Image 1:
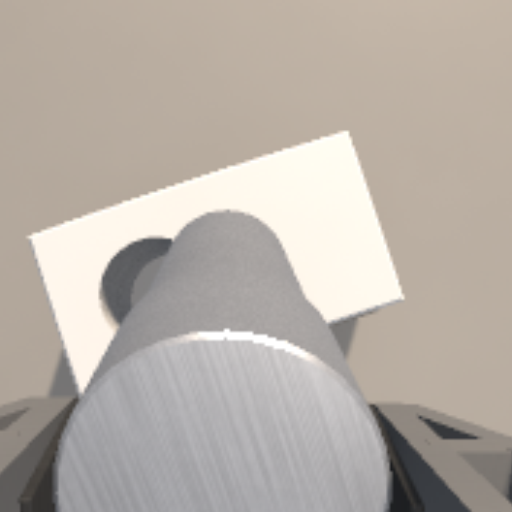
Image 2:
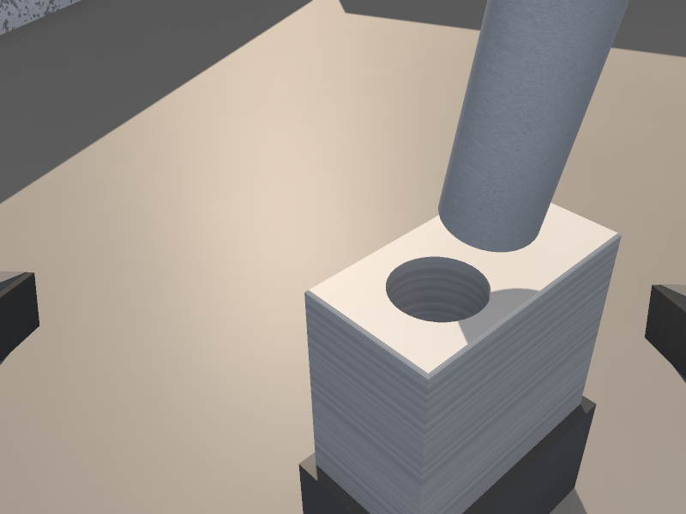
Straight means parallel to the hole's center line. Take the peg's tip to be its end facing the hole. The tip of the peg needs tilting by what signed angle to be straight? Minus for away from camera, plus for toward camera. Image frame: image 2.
+9°
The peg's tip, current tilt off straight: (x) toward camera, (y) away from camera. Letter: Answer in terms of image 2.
y
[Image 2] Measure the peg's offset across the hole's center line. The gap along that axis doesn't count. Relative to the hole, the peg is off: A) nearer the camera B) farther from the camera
B
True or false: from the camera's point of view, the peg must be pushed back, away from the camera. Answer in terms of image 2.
False
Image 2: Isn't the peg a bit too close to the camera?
No
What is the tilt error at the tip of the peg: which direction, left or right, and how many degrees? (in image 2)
Left, 8°
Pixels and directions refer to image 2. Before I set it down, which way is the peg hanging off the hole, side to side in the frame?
Right
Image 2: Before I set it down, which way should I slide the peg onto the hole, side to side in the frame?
Left
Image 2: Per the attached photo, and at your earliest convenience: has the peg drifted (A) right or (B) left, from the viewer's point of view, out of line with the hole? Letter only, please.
A
